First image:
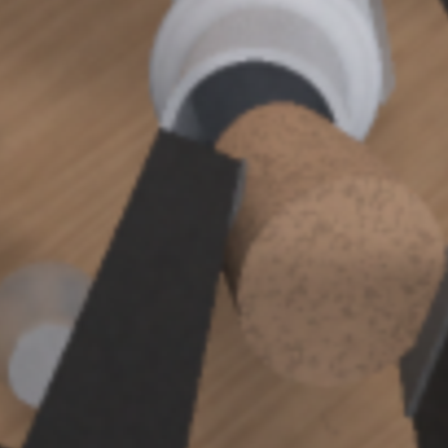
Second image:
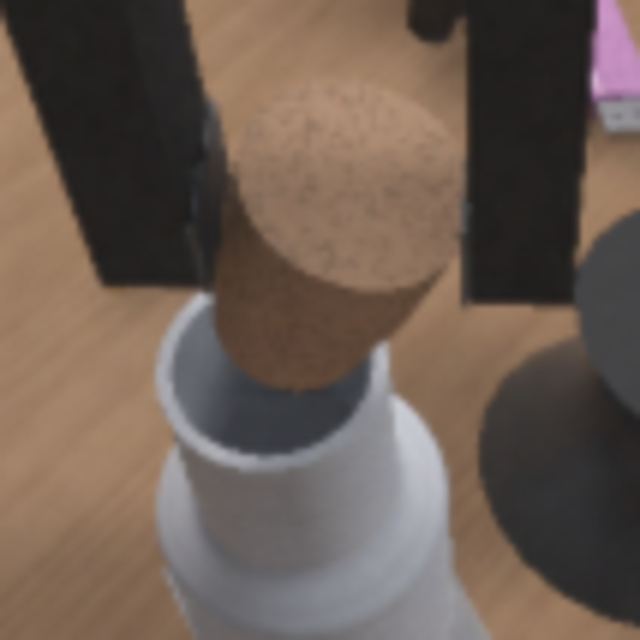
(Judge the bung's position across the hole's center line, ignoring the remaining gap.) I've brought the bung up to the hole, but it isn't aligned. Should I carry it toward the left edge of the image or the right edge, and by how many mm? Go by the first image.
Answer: The left edge, 3 mm

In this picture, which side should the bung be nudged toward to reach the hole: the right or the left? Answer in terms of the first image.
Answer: It should be nudged toward the left.

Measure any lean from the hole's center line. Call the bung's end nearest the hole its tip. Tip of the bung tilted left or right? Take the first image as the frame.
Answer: Left

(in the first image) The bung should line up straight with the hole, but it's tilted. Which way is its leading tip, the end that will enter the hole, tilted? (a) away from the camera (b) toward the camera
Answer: b

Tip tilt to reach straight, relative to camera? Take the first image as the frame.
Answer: 5° away from the camera.
